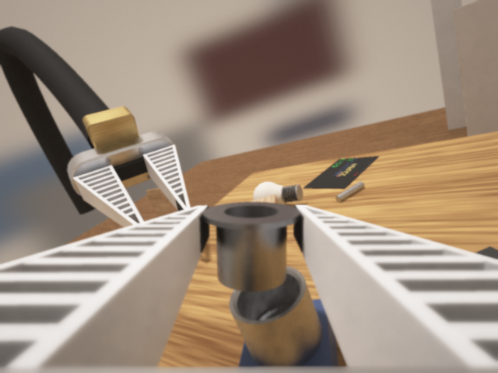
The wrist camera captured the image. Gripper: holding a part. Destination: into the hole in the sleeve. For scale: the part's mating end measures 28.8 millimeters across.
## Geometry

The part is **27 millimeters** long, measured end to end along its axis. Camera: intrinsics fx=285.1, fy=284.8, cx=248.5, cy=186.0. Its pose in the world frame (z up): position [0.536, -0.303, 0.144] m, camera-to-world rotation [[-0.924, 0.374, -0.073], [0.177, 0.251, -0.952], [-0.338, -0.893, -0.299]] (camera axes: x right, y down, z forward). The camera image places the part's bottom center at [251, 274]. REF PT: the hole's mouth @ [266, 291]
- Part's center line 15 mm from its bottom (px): [251, 240]
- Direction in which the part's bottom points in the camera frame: [0.01, 0.99, 0.14]
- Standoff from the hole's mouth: 12.4 mm
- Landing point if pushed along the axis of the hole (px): [261, 297]

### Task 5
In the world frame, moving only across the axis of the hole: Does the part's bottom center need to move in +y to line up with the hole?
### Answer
No

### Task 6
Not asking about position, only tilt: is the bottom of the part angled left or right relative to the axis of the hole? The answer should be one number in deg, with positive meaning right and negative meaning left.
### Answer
-21

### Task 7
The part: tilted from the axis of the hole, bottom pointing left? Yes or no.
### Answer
Yes

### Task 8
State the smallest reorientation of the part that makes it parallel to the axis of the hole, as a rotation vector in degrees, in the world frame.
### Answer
[-7, 21, 0]

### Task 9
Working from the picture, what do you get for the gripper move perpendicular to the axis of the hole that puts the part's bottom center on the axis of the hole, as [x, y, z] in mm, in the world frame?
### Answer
[-3.0, -2.3, 0.0]

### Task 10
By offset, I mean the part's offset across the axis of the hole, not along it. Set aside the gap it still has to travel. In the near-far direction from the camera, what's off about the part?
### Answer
It's too near the camera.

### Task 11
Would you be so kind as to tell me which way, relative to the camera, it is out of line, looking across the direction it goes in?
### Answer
Toward the camera

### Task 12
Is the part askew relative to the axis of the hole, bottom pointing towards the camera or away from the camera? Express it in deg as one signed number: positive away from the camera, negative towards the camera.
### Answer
-6

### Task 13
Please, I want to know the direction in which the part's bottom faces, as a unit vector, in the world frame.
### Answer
[0.35, 0.11, -0.93]
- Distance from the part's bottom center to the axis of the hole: 3.8 mm
